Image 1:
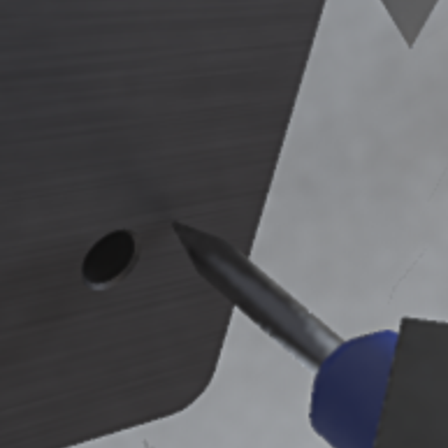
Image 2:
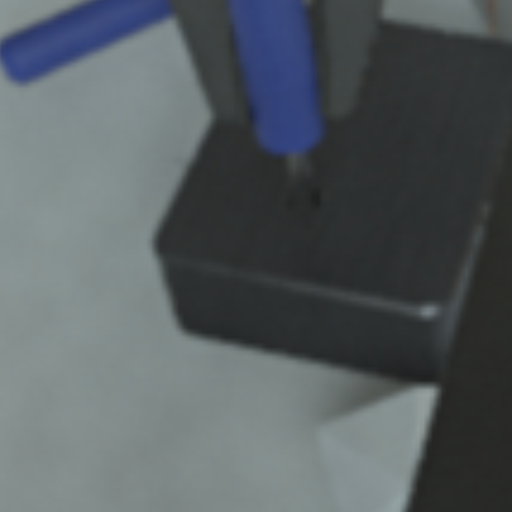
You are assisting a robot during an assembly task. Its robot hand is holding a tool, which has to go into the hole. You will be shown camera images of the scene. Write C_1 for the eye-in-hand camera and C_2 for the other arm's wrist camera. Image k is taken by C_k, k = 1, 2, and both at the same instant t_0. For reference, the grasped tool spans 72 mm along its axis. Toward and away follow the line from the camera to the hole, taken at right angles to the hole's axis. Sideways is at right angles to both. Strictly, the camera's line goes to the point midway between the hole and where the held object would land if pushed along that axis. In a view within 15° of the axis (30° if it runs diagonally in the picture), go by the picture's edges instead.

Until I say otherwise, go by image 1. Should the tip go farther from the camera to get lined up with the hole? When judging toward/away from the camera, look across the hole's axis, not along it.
no

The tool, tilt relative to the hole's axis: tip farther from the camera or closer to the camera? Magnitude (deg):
0.0 degrees

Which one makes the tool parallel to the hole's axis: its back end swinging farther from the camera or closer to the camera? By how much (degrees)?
0.0 degrees
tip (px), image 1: (174, 223)
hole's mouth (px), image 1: (111, 260)
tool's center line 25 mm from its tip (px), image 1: (354, 380)
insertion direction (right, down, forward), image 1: [-0.68, -0.54, 0.50]
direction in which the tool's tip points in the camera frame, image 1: [-0.68, -0.54, 0.50]
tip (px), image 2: (308, 227)
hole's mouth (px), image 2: (304, 197)
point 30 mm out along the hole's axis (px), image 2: (282, 77)
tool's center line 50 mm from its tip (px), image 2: (269, 15)
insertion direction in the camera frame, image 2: [0.00, 0.61, 0.79]
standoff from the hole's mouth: 0.1 mm
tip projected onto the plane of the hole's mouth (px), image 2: (308, 227)
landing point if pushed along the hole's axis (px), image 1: (173, 222)
